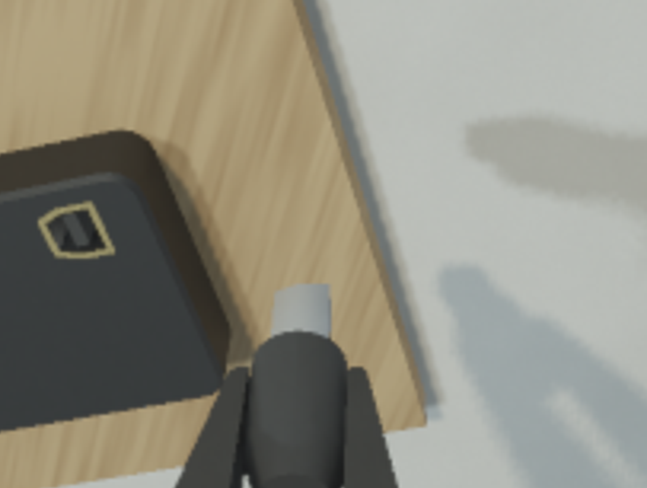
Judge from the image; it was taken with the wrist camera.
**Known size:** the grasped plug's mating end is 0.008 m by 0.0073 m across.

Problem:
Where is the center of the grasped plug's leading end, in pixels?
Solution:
(303, 306)
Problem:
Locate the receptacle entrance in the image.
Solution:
(74, 233)
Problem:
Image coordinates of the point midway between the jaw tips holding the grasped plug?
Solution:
(300, 387)
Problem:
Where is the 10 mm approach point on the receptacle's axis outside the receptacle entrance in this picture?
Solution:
(62, 273)
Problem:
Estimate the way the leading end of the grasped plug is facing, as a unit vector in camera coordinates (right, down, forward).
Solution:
[-0.02, -0.61, 0.80]
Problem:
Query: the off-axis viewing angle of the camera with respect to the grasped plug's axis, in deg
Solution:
41
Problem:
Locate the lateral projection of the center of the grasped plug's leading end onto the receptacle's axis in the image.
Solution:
(29, 376)
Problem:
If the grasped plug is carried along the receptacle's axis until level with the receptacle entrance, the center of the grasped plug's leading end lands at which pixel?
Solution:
(313, 166)
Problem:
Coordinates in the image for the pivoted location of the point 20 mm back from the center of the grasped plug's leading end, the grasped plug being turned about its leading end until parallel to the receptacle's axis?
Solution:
(295, 417)
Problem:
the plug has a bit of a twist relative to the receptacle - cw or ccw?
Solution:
cw
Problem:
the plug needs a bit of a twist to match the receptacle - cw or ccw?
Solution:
ccw
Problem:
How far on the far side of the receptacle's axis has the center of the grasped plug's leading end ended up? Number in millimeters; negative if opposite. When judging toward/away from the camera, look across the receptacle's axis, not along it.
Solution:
-22.1
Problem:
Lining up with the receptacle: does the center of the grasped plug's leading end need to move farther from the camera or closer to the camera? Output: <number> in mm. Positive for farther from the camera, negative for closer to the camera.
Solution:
22.1
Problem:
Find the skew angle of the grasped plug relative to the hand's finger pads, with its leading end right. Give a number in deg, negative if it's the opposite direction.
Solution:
-1
